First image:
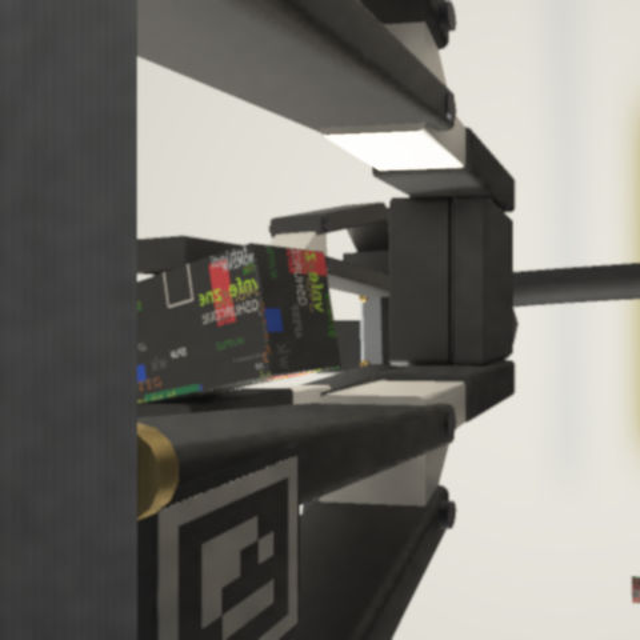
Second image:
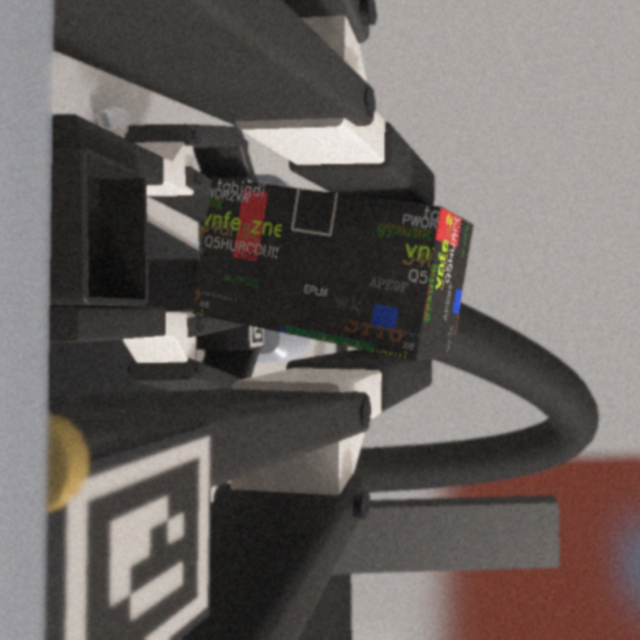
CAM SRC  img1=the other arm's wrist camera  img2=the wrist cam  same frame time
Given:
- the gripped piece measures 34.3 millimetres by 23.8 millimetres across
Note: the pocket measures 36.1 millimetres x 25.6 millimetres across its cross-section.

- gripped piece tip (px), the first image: x=299, y=308
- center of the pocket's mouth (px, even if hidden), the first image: x=411, y=284
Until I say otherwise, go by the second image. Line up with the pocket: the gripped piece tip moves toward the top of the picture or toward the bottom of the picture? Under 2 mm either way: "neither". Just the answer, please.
up
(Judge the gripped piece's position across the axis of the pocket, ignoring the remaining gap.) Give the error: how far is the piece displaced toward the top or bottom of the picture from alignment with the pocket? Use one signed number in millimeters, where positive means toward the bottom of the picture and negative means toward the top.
+5.2 mm
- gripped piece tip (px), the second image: x=233, y=251
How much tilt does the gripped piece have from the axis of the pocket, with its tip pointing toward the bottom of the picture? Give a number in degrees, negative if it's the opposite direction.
-8
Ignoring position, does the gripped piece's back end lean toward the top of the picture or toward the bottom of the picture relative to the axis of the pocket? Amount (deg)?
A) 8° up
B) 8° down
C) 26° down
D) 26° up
B
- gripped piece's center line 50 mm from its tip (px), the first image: x=181, y=340
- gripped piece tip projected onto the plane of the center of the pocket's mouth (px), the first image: x=418, y=308
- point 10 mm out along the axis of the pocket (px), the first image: x=374, y=285
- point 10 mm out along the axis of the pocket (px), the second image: x=155, y=232
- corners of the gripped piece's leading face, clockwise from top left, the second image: x=211, y=176, x=271, y=196, x=253, y=314, x=190, y=313
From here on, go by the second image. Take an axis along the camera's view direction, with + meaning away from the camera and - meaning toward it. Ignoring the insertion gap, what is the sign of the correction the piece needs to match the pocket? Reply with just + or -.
+
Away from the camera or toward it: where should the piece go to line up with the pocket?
Away from it
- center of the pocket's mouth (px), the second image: x=118, y=233
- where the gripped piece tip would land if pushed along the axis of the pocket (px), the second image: x=107, y=252
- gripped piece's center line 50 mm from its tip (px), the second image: x=404, y=279
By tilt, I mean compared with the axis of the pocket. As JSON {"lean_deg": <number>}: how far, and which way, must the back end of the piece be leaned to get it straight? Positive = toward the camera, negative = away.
{"lean_deg": -18}
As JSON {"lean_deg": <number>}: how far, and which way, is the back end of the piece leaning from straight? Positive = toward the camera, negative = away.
{"lean_deg": 18}
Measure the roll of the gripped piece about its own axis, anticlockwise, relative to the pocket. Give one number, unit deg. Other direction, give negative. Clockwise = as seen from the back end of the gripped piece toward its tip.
1
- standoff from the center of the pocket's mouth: 0.0334 m
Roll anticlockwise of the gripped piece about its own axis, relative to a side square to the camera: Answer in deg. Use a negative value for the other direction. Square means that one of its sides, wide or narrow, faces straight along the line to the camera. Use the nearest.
0
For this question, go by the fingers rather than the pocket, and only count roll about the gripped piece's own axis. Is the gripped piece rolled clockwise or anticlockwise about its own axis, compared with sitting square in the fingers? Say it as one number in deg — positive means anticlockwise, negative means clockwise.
0
